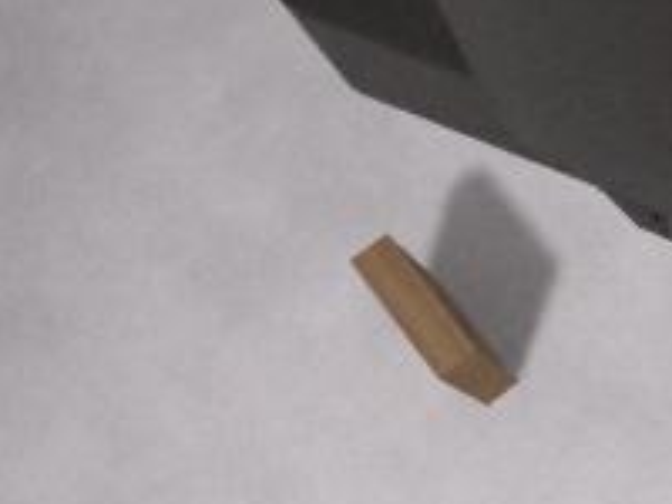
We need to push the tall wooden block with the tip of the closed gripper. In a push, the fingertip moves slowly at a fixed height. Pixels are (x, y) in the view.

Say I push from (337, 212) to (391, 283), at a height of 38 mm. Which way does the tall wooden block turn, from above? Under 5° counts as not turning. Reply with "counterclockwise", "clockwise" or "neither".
neither
